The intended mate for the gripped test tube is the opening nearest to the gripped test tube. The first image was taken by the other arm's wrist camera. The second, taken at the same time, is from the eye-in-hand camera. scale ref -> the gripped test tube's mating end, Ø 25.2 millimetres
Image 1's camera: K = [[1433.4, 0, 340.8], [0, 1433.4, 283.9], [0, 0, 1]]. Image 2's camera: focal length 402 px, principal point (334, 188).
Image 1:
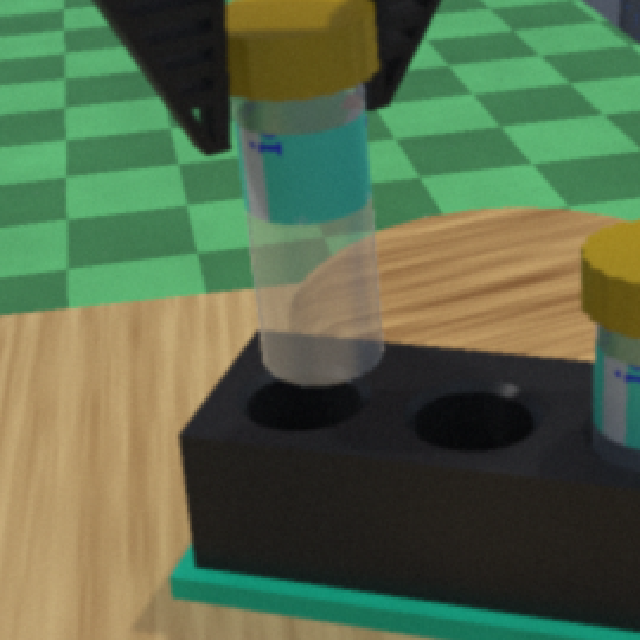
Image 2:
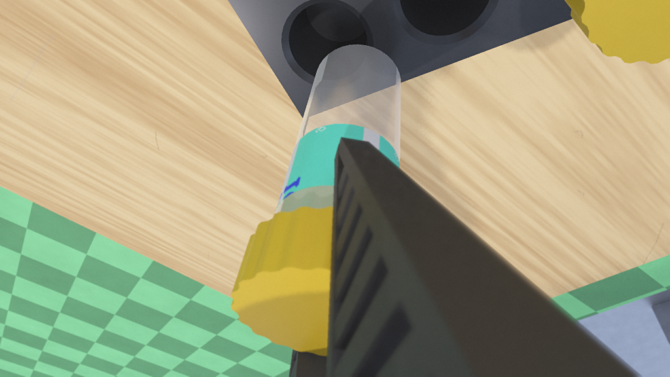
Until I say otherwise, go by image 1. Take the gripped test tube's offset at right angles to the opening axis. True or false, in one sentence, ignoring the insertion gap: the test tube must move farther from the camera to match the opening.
True, it must move farther from the camera.
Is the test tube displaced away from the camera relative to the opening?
No
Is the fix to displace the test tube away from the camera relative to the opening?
Yes
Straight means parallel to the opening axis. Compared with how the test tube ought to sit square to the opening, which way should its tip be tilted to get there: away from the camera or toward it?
Toward it
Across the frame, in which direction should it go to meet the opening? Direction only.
left
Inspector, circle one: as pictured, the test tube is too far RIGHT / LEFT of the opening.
Right
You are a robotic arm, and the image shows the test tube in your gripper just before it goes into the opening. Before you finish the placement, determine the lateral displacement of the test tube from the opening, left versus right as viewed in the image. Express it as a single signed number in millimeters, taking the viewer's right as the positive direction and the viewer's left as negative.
+5.0 mm
